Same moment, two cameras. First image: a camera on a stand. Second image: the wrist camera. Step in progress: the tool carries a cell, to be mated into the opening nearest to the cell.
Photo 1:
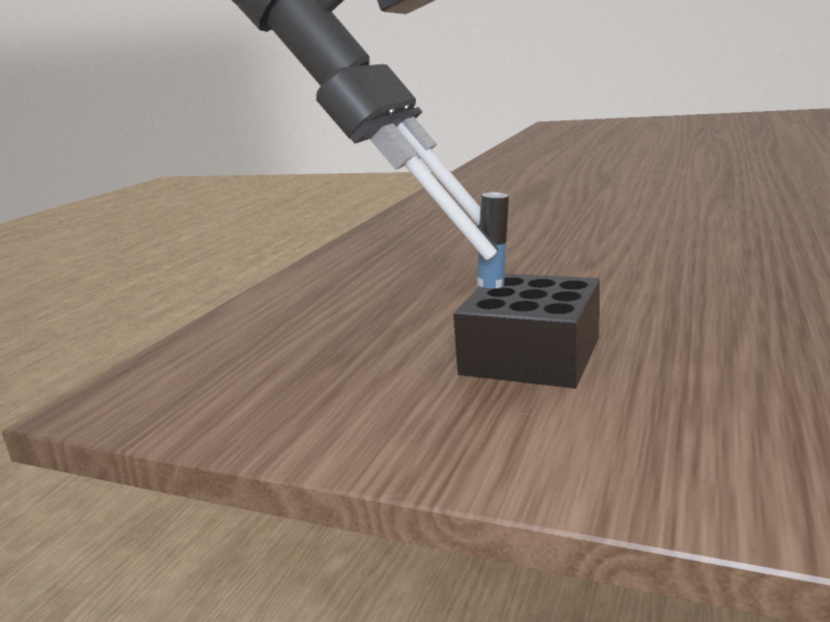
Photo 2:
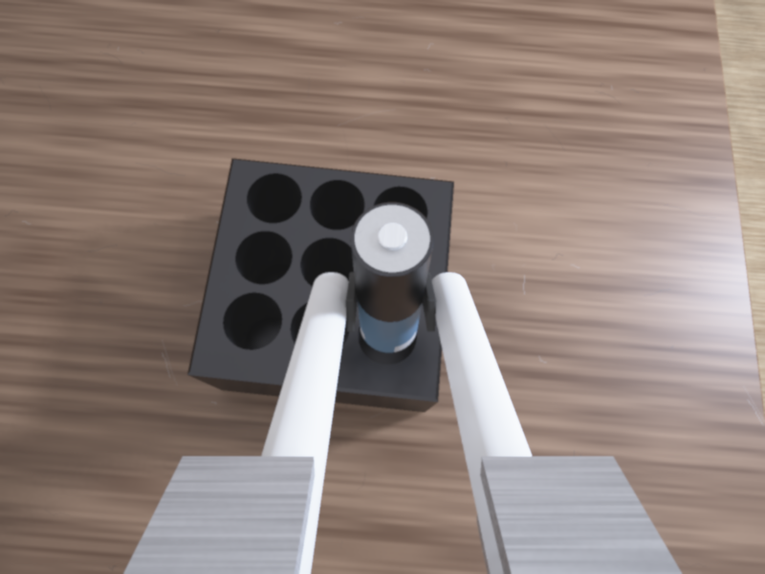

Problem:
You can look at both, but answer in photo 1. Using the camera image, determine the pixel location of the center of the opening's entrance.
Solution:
(490, 303)

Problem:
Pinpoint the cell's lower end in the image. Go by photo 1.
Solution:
(490, 284)

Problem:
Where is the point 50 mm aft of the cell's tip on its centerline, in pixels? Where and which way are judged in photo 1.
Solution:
(493, 221)

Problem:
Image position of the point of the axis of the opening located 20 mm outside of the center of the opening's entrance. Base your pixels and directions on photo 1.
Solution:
(489, 279)

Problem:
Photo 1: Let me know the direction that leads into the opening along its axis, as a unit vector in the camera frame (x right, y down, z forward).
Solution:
[0.09, 0.93, 0.36]

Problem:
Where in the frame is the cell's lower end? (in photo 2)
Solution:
(388, 325)

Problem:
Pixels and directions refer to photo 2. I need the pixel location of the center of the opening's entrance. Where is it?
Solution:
(387, 335)

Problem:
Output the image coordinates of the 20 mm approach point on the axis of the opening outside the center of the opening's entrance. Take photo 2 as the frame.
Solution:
(389, 323)

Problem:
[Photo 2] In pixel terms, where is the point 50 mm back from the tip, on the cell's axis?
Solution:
(390, 269)

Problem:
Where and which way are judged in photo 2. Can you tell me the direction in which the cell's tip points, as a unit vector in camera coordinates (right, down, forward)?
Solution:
[0.00, 0.38, 0.92]

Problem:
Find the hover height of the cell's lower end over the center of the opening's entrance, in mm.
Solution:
16.3 mm

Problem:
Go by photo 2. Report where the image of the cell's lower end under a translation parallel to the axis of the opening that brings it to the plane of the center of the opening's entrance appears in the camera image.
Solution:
(387, 334)

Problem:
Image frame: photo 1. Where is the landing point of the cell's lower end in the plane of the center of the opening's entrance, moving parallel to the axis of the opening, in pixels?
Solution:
(491, 303)

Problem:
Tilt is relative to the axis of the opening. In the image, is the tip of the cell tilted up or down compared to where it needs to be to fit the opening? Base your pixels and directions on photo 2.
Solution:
down

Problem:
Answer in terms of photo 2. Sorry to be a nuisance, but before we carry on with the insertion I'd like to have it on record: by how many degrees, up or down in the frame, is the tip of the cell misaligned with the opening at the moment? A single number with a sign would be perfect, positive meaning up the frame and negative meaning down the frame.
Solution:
-5°

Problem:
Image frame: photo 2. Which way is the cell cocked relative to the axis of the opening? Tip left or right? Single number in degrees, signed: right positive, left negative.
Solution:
1

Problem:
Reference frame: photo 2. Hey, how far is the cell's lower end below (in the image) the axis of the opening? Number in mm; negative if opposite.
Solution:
-0.3

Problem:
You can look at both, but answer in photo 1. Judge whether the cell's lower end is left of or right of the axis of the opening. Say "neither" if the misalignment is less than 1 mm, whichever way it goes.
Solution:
neither

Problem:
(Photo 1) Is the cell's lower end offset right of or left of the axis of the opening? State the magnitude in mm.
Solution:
right, 0.3 mm
